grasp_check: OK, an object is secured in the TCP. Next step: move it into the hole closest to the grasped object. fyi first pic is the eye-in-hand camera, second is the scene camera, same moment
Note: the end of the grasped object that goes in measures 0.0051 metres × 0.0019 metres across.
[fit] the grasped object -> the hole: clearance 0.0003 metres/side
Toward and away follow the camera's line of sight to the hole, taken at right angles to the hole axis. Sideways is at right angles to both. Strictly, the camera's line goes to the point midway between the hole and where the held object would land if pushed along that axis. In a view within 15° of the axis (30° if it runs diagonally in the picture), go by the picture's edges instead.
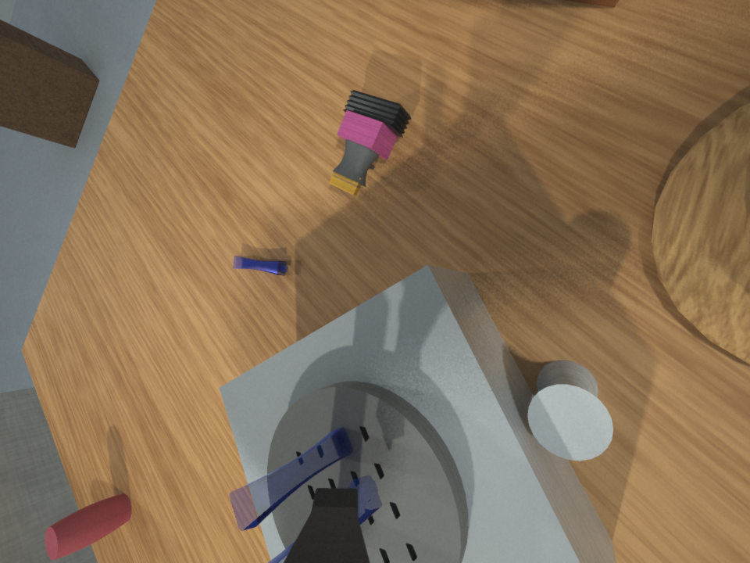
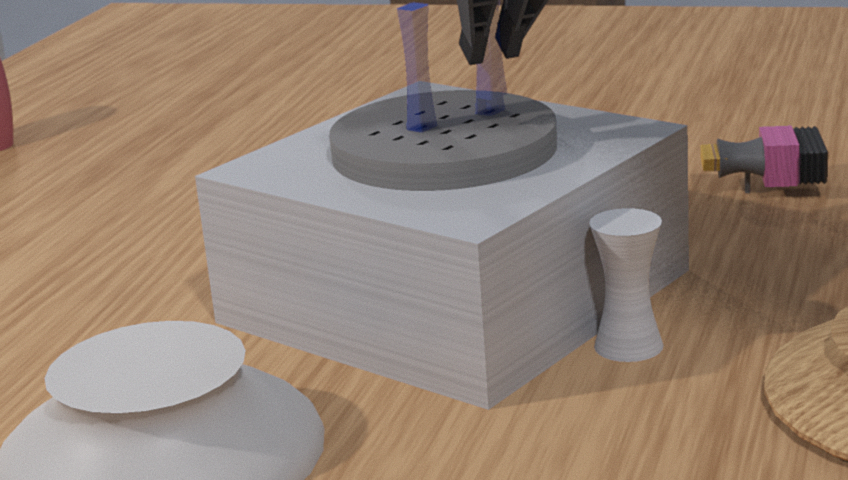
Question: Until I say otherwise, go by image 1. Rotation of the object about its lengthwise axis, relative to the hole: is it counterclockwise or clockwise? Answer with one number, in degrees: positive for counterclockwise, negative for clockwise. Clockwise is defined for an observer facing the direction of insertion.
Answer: 0.0
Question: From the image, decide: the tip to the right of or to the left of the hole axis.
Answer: right
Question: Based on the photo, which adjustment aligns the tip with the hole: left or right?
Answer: left
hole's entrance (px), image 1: [379, 470]
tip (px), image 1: [374, 485]
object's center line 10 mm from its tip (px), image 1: [358, 501]
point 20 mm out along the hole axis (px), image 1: [348, 500]
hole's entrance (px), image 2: [493, 126]
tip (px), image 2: [492, 107]
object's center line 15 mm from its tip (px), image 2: [490, 68]
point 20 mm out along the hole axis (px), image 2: [490, 73]
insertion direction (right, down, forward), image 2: [0.07, 0.92, 0.38]
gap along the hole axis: 0.008 m
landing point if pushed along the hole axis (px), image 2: [493, 128]
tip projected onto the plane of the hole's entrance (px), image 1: [384, 474]
